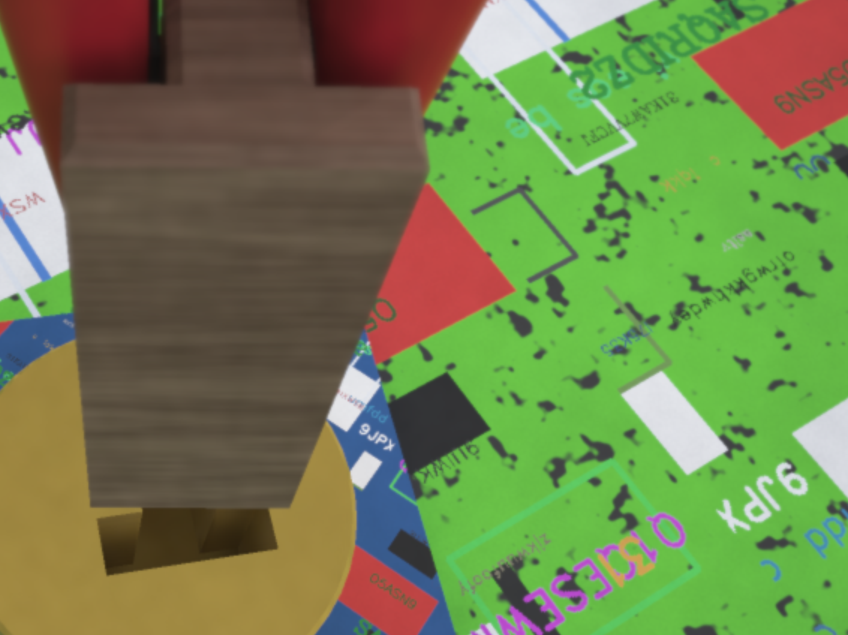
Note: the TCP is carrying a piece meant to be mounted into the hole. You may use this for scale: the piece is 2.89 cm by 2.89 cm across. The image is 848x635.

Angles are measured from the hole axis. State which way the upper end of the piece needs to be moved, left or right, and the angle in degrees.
Right, 3 degrees
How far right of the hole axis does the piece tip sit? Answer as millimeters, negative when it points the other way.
-0.6
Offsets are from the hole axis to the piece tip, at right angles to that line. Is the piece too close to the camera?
Yes.
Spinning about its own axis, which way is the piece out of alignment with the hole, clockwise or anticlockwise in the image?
It's out clockwise.
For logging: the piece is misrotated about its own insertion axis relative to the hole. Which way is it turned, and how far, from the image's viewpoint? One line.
clockwise 10 degrees
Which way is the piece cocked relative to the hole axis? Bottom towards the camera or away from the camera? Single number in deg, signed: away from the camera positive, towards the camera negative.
-1
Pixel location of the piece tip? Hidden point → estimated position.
(187, 423)
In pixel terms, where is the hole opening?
(176, 481)
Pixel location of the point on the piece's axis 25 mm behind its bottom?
(199, 332)
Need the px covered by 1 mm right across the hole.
5.4
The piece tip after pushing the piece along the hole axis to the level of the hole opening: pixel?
(169, 497)
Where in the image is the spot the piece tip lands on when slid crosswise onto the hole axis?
(196, 405)
